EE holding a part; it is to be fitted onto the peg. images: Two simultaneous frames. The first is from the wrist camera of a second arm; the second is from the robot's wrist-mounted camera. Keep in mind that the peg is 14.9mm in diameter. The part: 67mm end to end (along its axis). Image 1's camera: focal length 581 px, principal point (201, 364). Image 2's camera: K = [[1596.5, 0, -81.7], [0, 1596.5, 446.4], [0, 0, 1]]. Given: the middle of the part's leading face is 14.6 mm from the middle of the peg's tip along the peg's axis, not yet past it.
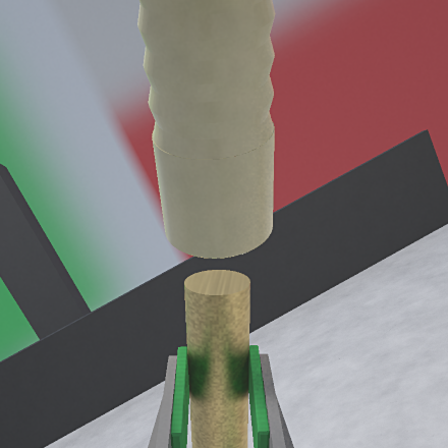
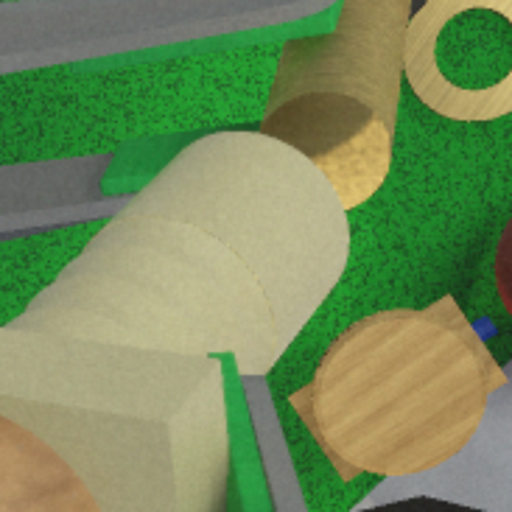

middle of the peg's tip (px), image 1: (217, 281)
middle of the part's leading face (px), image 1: (218, 227)
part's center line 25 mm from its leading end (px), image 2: (149, 339)
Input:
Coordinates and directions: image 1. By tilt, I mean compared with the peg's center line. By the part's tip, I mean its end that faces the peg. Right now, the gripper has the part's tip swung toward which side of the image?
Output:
Right
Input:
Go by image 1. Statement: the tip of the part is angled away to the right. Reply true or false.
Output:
true
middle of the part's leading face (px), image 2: (251, 225)
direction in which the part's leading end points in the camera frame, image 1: [0.07, 0.69, 0.72]
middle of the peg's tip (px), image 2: (322, 154)
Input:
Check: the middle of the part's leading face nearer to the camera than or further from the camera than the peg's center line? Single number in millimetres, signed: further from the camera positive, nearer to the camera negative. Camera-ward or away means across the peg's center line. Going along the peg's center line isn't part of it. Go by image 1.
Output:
-6.3
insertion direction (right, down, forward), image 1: [0.03, 0.86, 0.51]
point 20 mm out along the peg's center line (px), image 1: (215, 192)
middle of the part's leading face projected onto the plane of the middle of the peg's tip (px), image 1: (219, 293)
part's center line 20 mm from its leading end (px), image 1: (212, 131)
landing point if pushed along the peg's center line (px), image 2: (266, 165)
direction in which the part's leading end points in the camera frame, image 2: [0.53, -0.54, 0.65]
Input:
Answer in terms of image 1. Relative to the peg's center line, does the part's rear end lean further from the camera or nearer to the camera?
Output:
nearer
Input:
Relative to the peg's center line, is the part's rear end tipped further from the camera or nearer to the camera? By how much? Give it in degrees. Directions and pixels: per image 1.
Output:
15.7° nearer
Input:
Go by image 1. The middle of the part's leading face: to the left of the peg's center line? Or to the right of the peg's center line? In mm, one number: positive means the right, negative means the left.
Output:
0.5
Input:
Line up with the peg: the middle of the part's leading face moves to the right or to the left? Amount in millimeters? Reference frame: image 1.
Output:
0.5 mm left
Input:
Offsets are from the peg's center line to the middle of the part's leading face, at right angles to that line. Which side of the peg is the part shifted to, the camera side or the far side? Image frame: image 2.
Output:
The far side, 2.7 mm.
